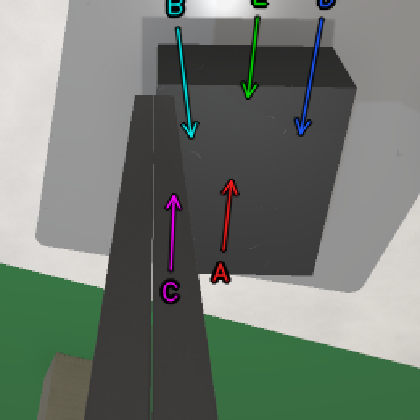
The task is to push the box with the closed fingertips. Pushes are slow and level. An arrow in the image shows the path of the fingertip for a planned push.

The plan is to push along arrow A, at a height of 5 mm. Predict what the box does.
It slides along with almost no turn.
